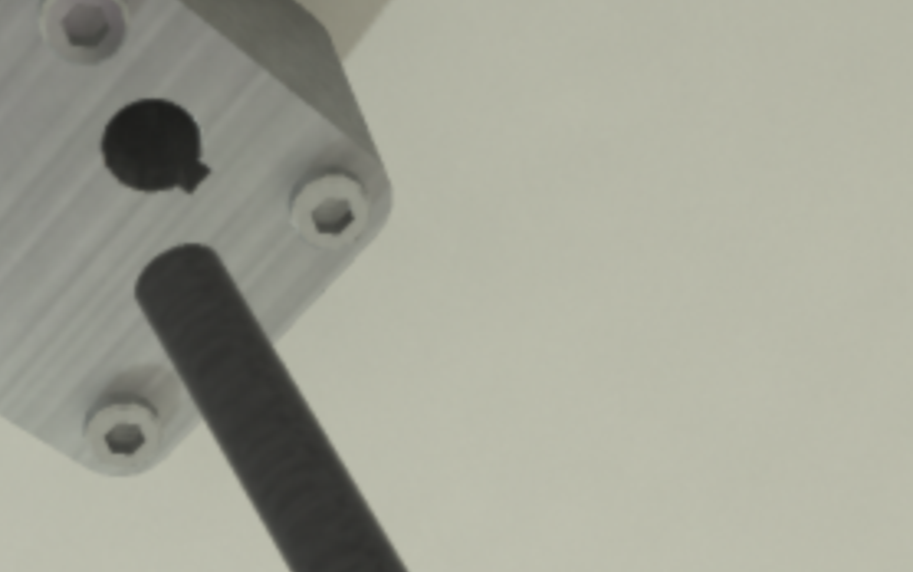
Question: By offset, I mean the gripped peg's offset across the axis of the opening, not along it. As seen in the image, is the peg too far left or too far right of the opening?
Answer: Too far left
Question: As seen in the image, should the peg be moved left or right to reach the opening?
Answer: Right
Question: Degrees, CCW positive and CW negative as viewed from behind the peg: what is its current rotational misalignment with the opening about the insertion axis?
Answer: -11°
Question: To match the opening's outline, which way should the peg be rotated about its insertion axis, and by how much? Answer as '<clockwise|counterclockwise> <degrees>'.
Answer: counterclockwise 11
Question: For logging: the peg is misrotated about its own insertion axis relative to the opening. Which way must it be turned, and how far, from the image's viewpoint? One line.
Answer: counterclockwise 11 degrees
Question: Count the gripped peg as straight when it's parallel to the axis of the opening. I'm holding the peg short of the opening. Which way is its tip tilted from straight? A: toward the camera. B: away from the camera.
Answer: A
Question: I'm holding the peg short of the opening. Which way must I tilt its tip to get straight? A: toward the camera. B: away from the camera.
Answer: B
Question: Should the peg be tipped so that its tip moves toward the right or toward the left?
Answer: Its tip should move toward the right.
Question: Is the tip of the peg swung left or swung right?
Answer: It's swung left.
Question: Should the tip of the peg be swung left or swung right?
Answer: It should be swung right.
